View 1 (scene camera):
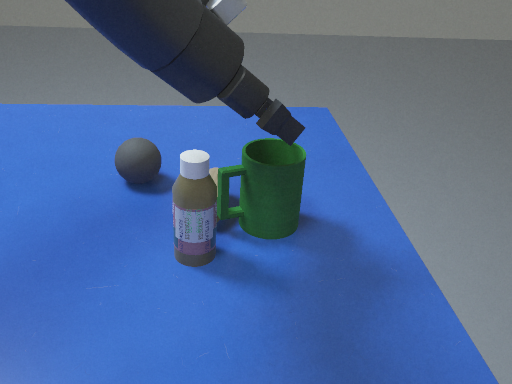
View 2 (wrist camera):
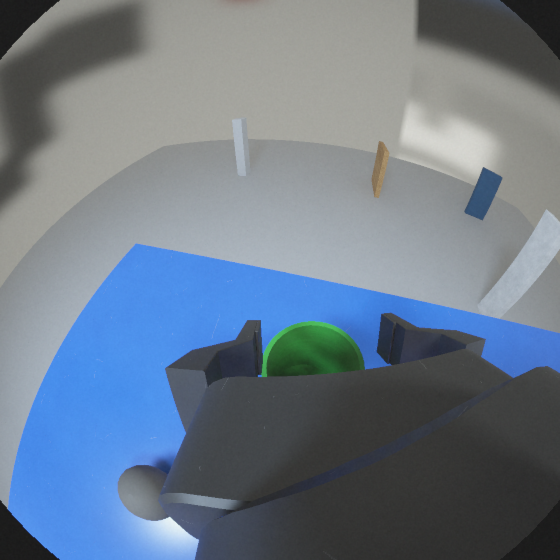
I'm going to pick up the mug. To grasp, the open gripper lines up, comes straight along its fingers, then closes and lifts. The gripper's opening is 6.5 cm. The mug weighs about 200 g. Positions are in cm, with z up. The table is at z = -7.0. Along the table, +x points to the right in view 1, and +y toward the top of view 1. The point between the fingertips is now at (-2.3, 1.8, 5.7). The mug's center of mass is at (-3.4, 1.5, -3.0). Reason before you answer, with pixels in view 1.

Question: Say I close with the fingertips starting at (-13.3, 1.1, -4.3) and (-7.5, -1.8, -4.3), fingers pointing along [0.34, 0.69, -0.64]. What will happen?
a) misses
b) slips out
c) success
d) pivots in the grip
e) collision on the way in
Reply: Open fingertips: (177, 200) and (227, 216)
Their height above the table: 2.7 cm
Way in: a finger hits the bottle at (201, 190).
Answer: e
